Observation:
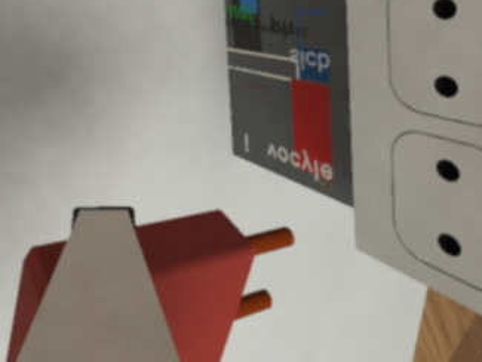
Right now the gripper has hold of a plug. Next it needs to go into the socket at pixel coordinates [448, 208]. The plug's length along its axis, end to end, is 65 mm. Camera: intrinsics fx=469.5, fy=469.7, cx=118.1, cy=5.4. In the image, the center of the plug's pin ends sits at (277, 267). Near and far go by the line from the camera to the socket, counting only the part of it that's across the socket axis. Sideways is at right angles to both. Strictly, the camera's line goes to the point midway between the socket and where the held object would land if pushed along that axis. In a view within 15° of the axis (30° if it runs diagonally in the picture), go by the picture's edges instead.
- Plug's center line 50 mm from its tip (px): (94, 322)
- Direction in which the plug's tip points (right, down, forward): [0.88, 0.05, 0.48]
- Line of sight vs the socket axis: 36°
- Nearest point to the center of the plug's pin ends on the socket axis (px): (347, 263)
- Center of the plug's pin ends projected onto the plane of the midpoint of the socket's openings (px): (374, 219)
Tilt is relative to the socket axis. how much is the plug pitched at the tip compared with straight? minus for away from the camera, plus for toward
-6°
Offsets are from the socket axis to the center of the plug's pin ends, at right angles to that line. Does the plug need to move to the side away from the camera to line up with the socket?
No
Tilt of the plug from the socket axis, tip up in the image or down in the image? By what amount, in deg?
Down, 6°
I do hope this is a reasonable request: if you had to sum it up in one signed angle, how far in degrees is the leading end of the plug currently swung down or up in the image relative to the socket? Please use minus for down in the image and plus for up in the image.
-6°
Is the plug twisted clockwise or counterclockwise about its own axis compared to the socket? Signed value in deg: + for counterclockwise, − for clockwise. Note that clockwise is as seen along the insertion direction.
-17
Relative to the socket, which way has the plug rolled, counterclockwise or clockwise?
Clockwise
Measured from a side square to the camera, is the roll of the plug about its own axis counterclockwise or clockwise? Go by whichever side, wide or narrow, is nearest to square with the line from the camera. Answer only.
Counterclockwise
